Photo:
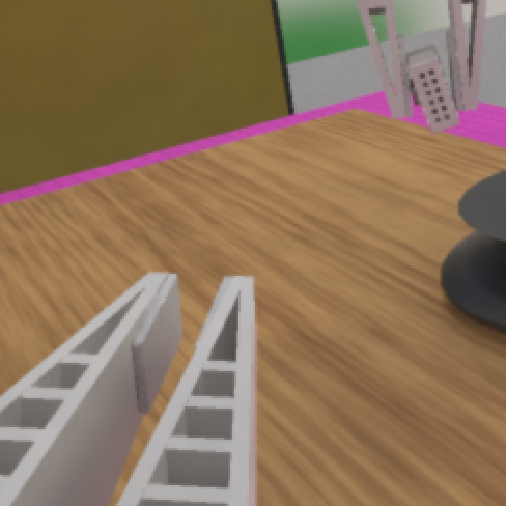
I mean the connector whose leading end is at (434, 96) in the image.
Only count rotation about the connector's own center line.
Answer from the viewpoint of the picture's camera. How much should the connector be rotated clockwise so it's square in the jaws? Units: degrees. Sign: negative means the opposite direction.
13
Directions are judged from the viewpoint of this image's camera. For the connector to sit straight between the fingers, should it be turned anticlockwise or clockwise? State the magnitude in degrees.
clockwise, 13 degrees
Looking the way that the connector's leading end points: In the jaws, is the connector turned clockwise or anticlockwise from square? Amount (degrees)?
clockwise, 13 degrees
